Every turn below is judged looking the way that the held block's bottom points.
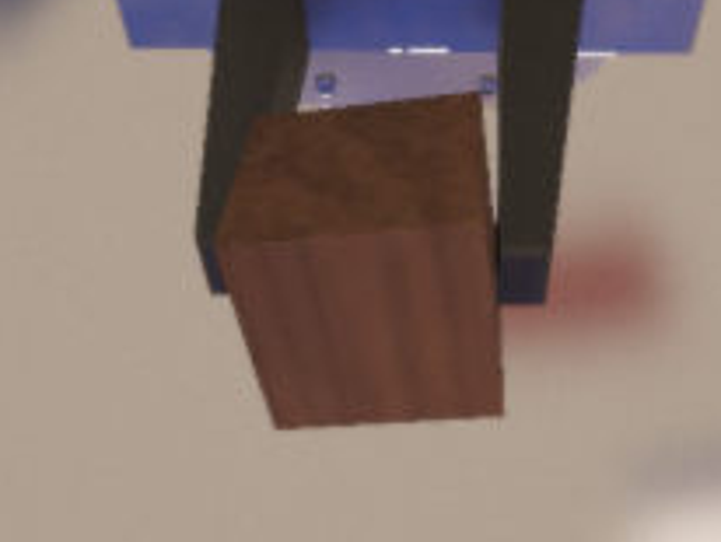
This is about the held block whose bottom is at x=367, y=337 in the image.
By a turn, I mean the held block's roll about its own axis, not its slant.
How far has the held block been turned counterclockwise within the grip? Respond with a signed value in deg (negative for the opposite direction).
-8
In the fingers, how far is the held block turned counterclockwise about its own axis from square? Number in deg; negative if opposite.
-8
